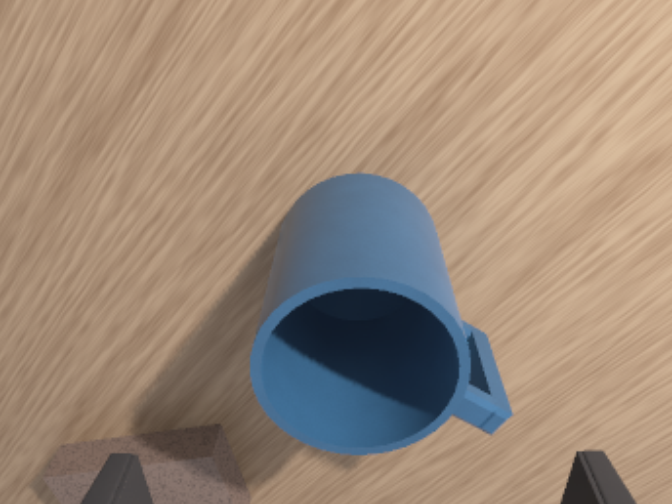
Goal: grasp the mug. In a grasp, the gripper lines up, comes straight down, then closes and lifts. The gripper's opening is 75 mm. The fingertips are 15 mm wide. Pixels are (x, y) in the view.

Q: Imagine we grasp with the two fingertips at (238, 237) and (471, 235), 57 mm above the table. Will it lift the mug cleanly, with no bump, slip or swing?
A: No
